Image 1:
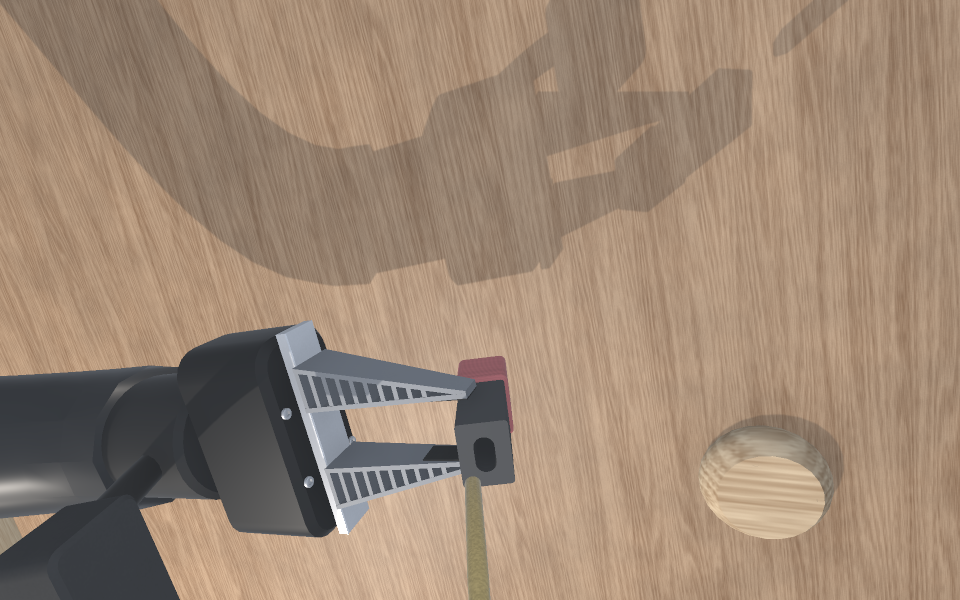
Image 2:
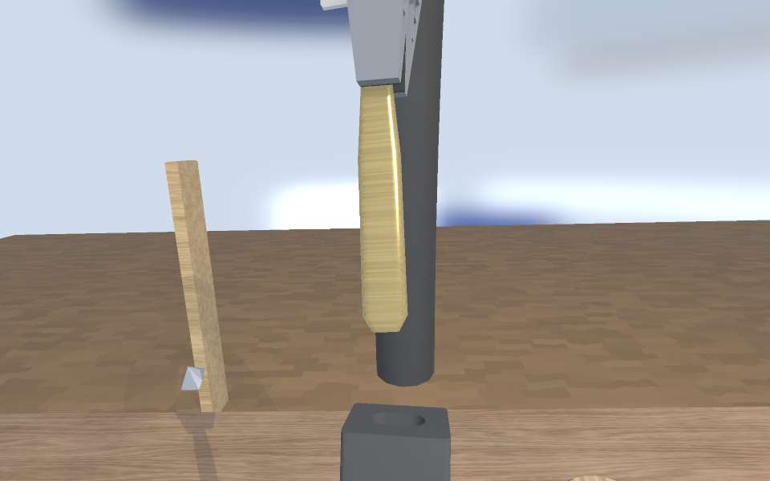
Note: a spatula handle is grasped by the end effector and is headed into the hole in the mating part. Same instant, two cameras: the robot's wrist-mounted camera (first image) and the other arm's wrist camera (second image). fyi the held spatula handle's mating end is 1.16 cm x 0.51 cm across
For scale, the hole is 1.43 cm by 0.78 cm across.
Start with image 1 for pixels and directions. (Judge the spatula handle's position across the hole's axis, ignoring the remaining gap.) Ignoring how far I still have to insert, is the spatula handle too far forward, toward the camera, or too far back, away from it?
It's too far forward.
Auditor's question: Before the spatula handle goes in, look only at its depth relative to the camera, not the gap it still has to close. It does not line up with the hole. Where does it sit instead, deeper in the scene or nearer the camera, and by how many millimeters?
Nearer the camera, 2.7 mm
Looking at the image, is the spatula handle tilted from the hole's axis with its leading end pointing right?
No
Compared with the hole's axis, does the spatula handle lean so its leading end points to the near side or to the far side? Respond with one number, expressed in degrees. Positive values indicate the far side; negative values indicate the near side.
4
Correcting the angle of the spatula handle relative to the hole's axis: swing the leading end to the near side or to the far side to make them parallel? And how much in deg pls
4 deg to the near side
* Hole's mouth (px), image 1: (485, 454)
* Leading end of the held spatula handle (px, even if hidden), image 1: (473, 486)
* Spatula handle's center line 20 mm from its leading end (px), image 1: (475, 524)
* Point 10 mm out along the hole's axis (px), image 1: (485, 470)
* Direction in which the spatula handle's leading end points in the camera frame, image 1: [-0.04, -0.18, 0.98]
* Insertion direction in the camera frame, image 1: [0.01, -0.25, 0.97]
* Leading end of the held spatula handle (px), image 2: (385, 331)
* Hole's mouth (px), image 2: (397, 419)
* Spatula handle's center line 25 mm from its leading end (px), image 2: (382, 233)
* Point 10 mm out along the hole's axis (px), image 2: (398, 379)
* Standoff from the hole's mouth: 0.0230 m
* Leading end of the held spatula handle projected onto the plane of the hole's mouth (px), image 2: (383, 423)
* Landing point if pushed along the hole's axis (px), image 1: (474, 448)
